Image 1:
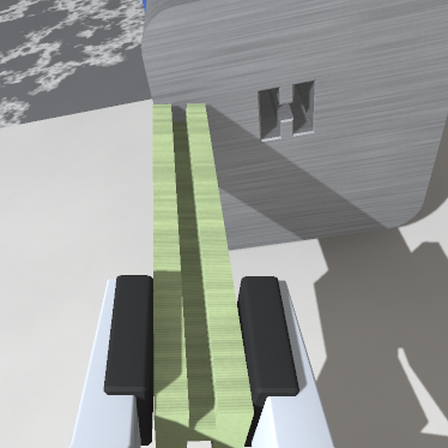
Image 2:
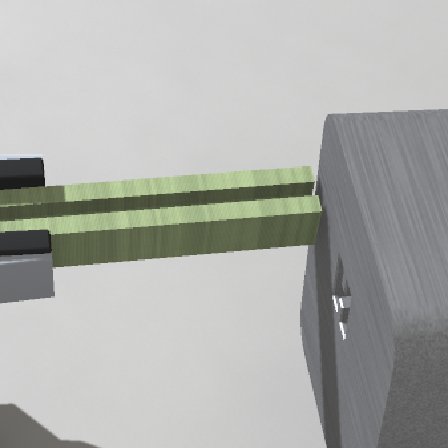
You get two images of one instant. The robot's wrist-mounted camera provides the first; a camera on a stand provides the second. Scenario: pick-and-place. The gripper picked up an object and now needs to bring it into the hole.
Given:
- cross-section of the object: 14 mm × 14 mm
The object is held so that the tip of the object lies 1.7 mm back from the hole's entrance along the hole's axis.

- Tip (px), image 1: (178, 128)
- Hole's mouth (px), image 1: (287, 112)
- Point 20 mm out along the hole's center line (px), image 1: (299, 153)
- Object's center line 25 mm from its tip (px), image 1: (182, 182)
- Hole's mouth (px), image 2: (341, 296)
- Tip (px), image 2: (312, 205)
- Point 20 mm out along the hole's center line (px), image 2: (259, 301)
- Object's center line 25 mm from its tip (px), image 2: (214, 213)
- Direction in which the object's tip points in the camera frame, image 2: [0.97, -0.11, 0.21]
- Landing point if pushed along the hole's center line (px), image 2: (319, 205)
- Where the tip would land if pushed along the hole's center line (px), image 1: (178, 125)
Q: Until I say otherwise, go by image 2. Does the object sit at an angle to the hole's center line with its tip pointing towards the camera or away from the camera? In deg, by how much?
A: 1° away
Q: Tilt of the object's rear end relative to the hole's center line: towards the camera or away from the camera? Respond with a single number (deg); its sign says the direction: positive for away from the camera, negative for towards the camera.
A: -1
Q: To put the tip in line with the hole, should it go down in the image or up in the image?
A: Down
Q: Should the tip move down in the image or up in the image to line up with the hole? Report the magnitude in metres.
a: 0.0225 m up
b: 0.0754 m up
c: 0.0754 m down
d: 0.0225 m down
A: d
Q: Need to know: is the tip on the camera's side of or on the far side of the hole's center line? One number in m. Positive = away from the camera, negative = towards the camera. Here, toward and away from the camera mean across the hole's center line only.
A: +0.0198
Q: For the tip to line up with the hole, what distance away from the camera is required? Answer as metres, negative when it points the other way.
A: -0.0198
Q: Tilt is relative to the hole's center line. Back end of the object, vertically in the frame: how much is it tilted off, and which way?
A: 2°, down
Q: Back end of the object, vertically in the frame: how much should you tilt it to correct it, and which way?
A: 2°, up
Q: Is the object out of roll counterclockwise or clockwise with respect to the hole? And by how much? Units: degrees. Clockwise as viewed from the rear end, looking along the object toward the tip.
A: 11° clockwise
